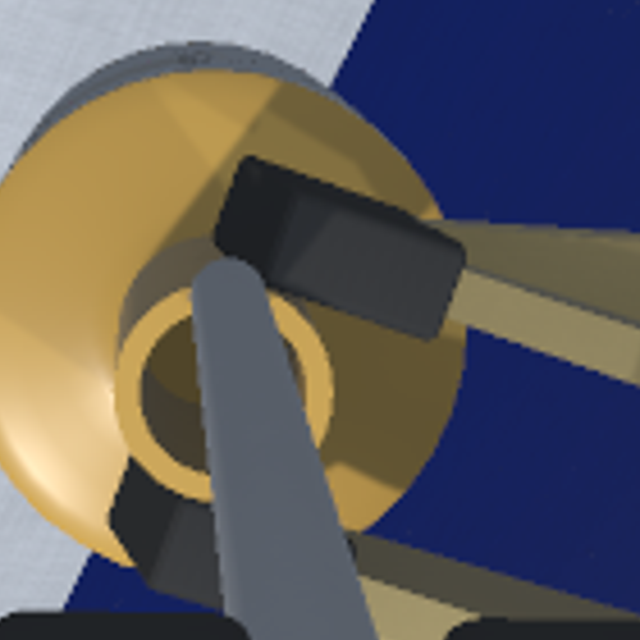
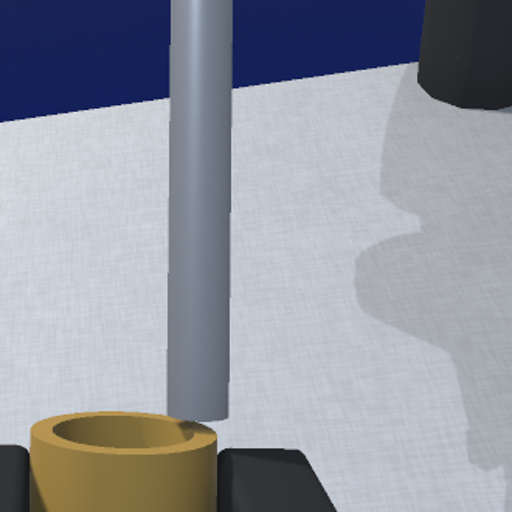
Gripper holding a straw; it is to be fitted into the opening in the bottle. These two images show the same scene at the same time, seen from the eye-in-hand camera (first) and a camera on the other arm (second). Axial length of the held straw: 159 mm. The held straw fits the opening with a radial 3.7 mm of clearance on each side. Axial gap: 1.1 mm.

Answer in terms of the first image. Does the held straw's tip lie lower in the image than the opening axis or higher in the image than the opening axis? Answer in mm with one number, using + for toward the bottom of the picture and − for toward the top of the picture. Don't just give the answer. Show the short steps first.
Tip at [228, 296], opening at [223, 392]
Gap along the axis ≈ 1.1 mm
Pushed straight in, it lands at [227, 294]
Its miss has a component of 97.9 px toward the top of the picture
Scale that way ≈ 12.69 px/mm
Offset = 97.9 / 12.69 = 7.7 mm
Answer: -7.7
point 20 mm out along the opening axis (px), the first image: [231, 442]
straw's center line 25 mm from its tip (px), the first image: [239, 347]
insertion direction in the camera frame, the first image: [-0.01, 0.01, 1.00]
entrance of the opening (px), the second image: [122, 430]
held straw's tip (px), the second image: [197, 414]
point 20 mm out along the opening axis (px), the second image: [125, 217]
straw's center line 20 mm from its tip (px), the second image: [199, 207]
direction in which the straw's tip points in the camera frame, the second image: [-0.01, 1.00, -0.02]
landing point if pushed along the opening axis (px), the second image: [197, 426]
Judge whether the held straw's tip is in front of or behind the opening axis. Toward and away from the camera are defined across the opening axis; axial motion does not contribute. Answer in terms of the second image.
behind
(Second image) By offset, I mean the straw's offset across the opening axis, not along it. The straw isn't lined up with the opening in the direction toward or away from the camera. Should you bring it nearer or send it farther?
Nearer
